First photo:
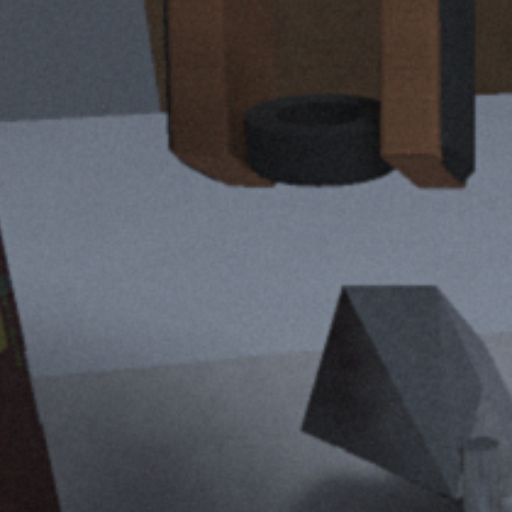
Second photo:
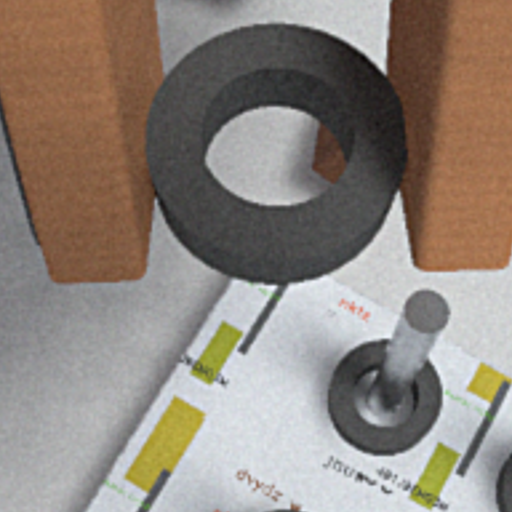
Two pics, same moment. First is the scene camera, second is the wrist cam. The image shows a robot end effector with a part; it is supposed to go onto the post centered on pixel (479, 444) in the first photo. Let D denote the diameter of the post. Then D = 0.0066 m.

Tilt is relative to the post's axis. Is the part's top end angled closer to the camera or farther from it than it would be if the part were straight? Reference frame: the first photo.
It's angled closer to the camera.
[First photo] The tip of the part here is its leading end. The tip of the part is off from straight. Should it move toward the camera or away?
toward
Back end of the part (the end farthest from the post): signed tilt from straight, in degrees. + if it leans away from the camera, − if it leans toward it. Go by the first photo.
-4°
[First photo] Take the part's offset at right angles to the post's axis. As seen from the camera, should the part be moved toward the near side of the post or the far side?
near
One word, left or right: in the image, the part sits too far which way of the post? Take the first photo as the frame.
left
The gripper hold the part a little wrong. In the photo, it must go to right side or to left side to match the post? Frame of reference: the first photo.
Right side
